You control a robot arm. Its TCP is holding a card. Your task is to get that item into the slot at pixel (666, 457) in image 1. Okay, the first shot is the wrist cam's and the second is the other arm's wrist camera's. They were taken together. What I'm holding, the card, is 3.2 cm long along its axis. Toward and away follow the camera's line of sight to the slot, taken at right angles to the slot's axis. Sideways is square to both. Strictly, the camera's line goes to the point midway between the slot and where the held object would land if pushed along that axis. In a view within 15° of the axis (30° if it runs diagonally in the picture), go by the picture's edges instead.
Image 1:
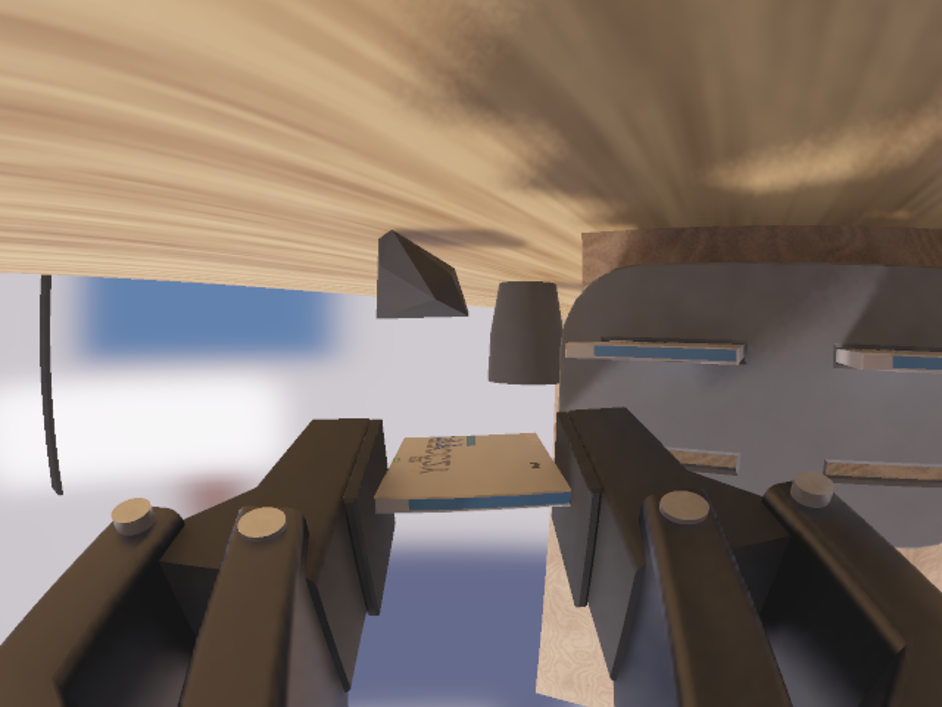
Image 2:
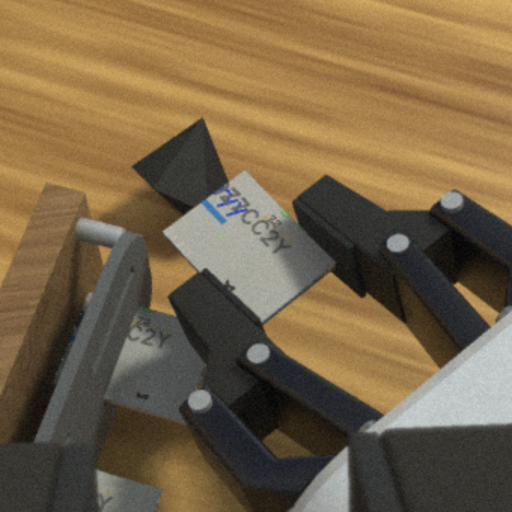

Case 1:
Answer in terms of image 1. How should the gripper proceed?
Tilt the card's back end 18.7° up in the image and 28.6° away from the camera, pivoting on its leading end. Roll it 2.6° clockwise, as seen from its back end. Shift the card 19.4 mm down in the image and 27.8 mm toward the camera. Then push it straight in.
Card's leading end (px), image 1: (470, 440)
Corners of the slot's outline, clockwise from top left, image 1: (600, 443), (737, 456), (735, 472), (599, 457)
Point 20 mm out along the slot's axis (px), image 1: (639, 490)
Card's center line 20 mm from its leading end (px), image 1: (471, 474)
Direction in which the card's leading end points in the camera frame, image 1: [-0.01, -0.07, 1.00]
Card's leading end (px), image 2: (204, 202)
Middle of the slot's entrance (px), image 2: (114, 318)
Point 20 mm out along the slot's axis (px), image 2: (201, 342)
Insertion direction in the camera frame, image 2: [-0.95, -0.25, 0.17]
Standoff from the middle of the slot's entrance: 9.6 mm
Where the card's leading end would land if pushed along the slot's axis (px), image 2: (164, 192)
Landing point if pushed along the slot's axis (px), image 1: (496, 432)
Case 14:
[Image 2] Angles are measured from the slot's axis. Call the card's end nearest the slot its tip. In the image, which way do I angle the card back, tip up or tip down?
Tip down
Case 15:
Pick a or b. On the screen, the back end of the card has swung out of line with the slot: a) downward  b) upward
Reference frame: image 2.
a
